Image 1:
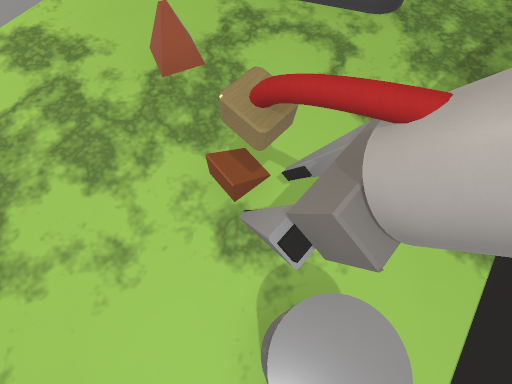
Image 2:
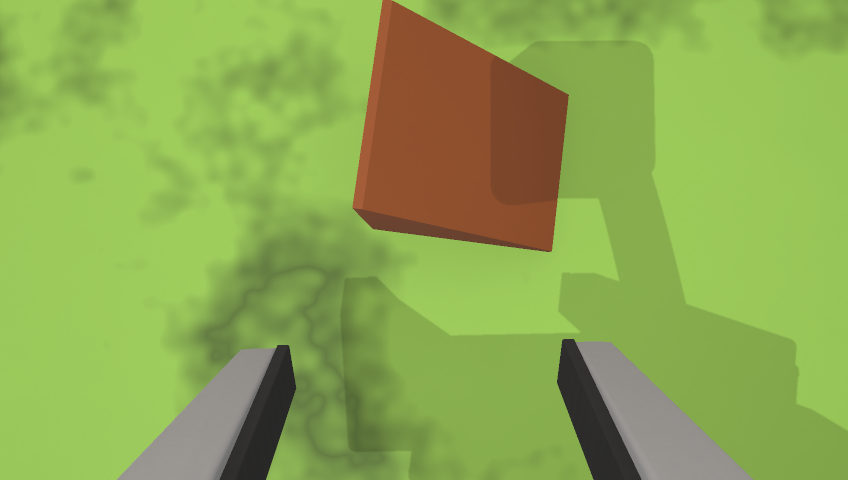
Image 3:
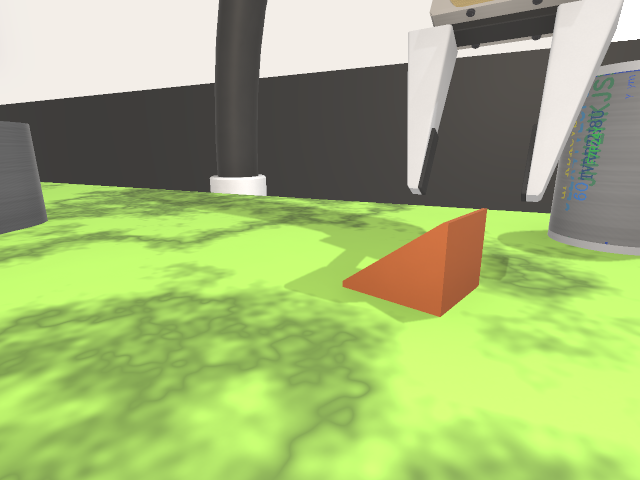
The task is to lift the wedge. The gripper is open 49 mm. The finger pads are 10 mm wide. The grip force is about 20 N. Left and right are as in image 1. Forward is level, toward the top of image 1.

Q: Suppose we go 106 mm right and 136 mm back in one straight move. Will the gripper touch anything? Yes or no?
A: Yes
